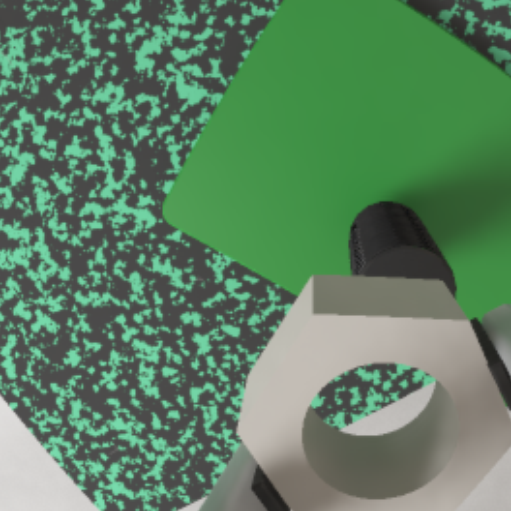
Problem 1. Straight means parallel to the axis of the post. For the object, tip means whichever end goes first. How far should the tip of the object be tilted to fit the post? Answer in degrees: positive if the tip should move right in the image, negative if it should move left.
+2°
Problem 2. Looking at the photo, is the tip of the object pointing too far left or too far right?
It's pointing too far left.
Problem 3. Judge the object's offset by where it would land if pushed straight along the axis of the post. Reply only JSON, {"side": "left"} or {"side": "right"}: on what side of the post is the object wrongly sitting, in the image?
{"side": "left"}
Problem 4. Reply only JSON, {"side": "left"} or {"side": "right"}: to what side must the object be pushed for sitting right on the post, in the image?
{"side": "right"}
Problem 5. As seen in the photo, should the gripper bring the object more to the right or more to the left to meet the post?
It should bring it more to the right.
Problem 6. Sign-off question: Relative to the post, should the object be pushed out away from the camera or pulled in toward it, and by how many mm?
In toward the camera, 3.1 mm
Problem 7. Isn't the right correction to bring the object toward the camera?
Yes
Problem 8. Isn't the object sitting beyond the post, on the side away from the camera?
Yes
